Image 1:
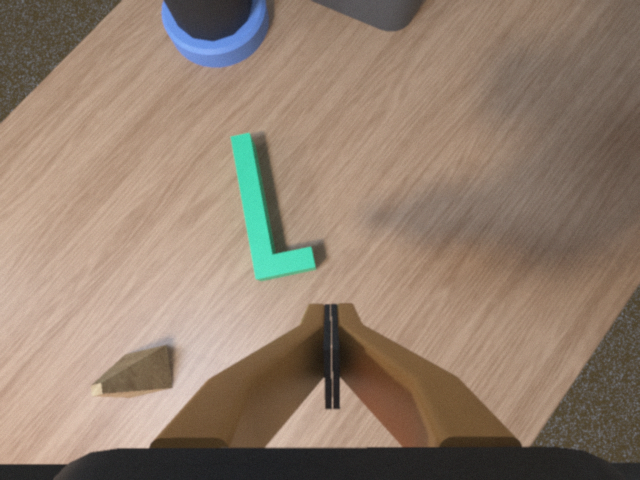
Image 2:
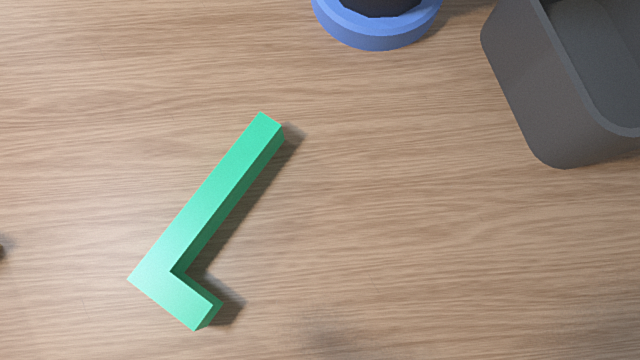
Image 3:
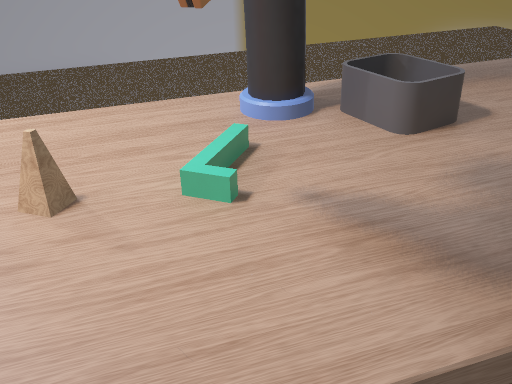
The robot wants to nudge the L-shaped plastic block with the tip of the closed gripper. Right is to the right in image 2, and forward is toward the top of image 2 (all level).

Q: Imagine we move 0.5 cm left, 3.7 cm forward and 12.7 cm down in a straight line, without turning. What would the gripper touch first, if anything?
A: Nothing
